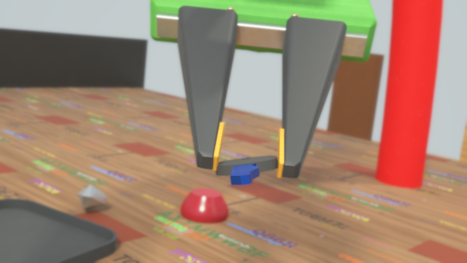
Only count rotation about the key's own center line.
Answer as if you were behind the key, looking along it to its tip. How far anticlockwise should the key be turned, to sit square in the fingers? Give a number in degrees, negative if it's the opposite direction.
+13

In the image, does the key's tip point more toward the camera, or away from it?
Toward

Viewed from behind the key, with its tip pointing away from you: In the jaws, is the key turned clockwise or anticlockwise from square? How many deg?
Clockwise, 13°
